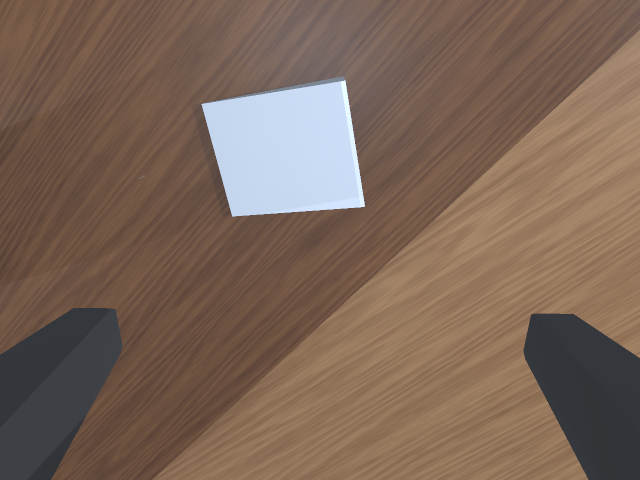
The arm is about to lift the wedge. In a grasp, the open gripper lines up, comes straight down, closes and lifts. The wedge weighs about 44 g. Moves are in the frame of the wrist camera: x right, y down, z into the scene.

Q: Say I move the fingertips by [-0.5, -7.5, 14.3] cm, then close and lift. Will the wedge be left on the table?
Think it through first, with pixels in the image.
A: Open fingertips: [224, 133] and [398, 135]
Their height above the table: -1.5 cm
Way in: a finger hits the wedge at [216, 131].
Answer: Yes.

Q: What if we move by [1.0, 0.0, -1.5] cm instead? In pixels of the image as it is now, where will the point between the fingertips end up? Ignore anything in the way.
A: [377, 344]

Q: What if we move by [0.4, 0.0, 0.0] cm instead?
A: [338, 330]

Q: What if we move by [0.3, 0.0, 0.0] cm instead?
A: [336, 330]

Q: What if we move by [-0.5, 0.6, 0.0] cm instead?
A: [300, 355]

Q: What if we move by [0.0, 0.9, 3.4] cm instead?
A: [321, 340]

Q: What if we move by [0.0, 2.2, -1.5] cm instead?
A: [322, 459]
